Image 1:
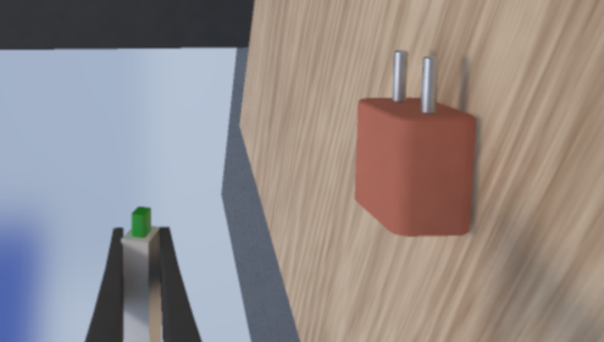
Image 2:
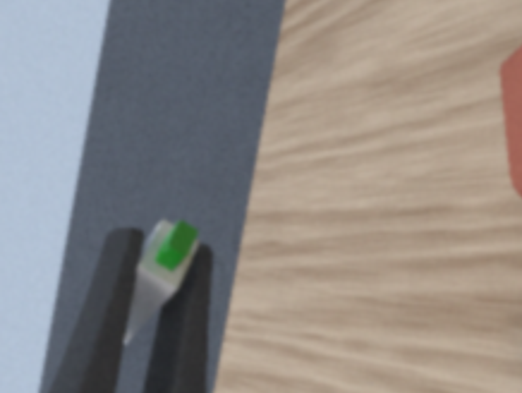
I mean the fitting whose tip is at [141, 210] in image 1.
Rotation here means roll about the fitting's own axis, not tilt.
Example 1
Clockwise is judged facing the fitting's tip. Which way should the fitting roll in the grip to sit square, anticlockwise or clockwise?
Anticlockwise
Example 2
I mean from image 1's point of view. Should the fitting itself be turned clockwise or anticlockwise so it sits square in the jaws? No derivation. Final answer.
Anticlockwise
